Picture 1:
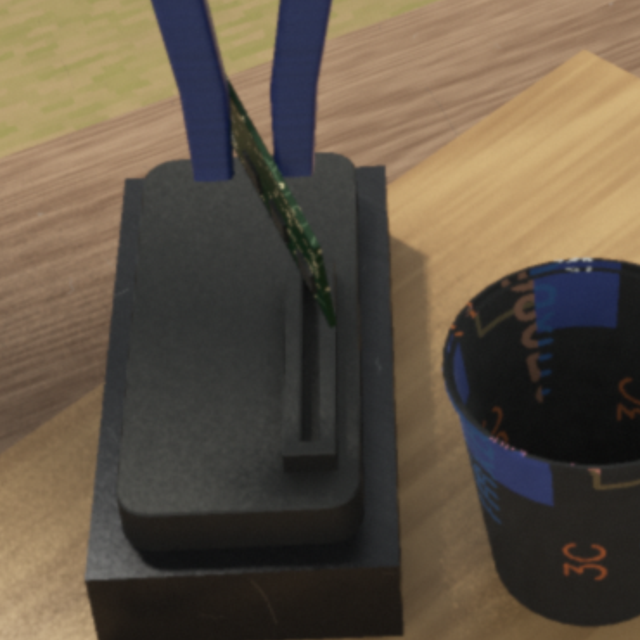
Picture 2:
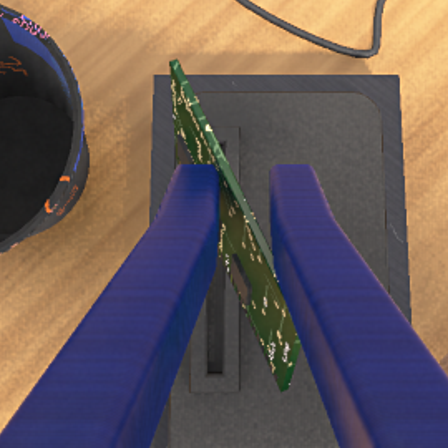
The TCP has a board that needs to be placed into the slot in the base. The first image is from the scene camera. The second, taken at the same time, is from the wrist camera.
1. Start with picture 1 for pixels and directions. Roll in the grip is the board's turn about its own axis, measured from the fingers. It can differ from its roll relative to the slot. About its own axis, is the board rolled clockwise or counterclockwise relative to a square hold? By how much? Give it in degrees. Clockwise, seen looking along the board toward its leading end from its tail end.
Counterclockwise, 24 degrees
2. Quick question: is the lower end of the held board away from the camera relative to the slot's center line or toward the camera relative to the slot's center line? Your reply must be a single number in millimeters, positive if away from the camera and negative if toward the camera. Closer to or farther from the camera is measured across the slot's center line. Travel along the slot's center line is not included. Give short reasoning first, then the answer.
Leading end at [281, 230], slot at [309, 351]
Gap along the axis ≈ 35.6 mm
Pushed straight in, it lands at [293, 342]
Its miss has a component of 10.4 px away from the camera
Scale that way ≈ 2.96 px/mm
Offset = 10.4 / 2.96 = 3.5 mm
So: 3.5
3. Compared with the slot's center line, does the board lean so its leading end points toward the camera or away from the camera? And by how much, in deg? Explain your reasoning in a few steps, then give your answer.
If it were straight, the board would be seen about 49° from end-on
It's seen about 28° from end-on
Its tail end leans 49 - 28 = 21° toward the camera, so its leading end points away from the camera
So: Away, 21 degrees
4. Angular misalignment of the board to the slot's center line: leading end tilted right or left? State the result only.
Right
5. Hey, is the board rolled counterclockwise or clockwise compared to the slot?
Counterclockwise
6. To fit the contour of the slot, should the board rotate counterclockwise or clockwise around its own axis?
Clockwise
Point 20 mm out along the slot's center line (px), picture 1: [303, 290]
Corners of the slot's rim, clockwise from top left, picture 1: [302, 270], [317, 270], [316, 439], [301, 439]
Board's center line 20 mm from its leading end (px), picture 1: [271, 188]
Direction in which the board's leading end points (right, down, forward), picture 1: [0.09, 0.46, 0.89]
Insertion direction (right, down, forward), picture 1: [0.06, 0.74, 0.67]
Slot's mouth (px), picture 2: [215, 254]
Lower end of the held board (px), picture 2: [227, 265]
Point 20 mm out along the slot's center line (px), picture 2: [212, 252]
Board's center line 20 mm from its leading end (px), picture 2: [229, 226]
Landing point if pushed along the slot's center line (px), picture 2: [230, 267]
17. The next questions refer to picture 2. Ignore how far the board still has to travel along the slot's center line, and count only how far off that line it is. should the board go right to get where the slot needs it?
no
